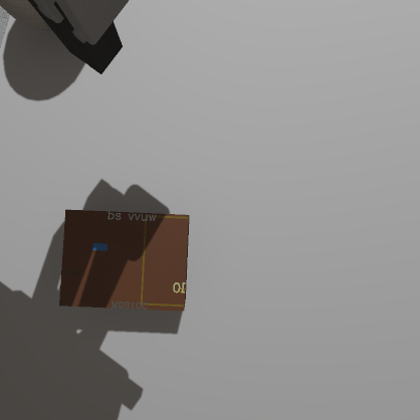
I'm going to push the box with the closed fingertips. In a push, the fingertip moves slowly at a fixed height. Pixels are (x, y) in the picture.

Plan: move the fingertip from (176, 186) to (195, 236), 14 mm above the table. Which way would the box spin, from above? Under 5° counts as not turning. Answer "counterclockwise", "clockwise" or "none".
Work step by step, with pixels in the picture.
In the picture, it goes mostly down.
The center of mass is at (129, 256).
The push's line passes right of the center of mass.
Pushing down, right of the center of mass, turns it clockwise.
Answer: clockwise
